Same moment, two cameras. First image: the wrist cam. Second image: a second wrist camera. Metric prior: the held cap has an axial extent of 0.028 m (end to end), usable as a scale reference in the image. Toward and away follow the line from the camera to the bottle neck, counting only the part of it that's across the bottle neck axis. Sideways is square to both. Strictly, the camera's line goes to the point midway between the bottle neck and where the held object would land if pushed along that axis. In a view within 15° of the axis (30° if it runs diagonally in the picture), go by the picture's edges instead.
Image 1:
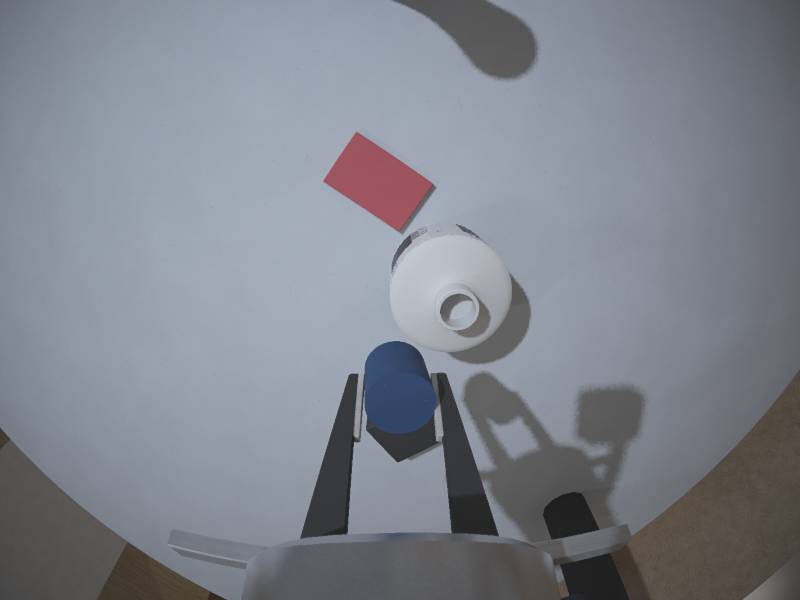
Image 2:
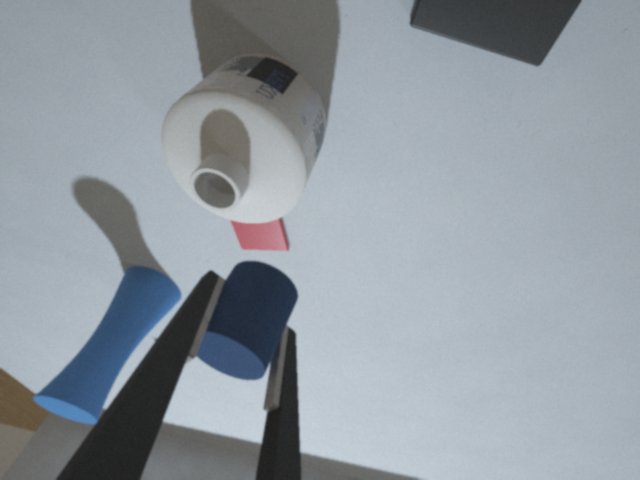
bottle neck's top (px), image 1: (458, 310)
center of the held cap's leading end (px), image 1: (394, 368)
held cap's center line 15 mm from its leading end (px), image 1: (397, 386)
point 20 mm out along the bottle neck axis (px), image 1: (465, 327)
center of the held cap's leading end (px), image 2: (264, 285)
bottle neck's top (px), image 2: (214, 191)
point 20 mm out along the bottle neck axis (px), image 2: (191, 222)
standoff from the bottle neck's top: 32.7 mm
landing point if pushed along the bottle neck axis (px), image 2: (289, 226)
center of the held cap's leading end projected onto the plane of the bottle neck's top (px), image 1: (394, 335)
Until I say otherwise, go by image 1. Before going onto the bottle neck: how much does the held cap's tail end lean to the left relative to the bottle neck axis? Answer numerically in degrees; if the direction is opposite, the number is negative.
-5
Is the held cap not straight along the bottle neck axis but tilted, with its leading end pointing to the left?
yes
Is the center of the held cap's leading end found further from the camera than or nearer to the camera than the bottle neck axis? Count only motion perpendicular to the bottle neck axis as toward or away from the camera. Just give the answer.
further
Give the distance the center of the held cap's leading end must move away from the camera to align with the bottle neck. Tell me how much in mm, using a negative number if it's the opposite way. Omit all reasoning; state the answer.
-6.4
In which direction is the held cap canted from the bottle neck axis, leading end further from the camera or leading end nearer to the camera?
further
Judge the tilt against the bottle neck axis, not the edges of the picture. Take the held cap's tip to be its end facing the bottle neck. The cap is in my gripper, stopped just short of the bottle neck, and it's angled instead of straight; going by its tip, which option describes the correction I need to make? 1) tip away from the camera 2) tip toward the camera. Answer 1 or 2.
2
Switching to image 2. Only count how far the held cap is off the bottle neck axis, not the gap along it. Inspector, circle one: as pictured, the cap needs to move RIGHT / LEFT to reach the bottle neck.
Left
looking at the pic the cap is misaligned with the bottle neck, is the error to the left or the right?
to the right
